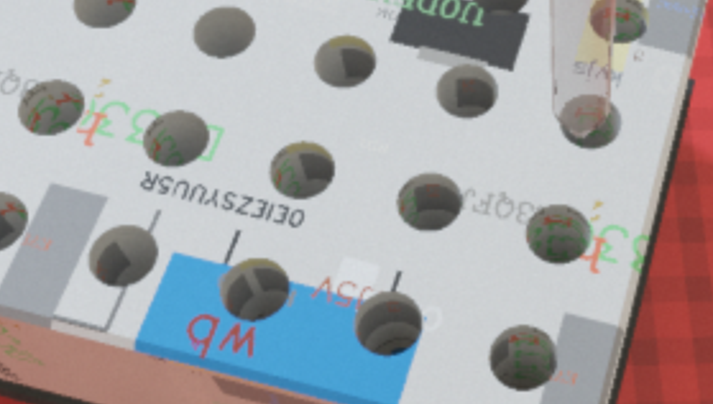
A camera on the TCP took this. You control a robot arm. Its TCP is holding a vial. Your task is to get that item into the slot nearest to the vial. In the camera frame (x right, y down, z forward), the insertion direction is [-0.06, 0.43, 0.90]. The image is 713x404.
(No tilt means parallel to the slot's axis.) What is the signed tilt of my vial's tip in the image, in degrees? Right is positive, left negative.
2°

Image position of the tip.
(580, 131)

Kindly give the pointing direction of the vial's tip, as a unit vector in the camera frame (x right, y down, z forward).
[-0.02, 0.44, 0.90]

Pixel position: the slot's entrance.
(558, 233)

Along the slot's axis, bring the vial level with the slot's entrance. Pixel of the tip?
(572, 204)

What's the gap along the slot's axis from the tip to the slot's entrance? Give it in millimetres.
25.8 mm

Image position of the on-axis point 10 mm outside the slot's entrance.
(560, 208)

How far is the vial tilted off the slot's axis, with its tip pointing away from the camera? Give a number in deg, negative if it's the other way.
0

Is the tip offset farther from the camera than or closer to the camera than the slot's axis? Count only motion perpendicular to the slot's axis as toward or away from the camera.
farther

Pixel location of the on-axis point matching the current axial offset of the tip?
(564, 163)

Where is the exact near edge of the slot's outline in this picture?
(555, 264)

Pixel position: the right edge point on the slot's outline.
(591, 237)

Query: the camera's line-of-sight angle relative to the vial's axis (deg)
29
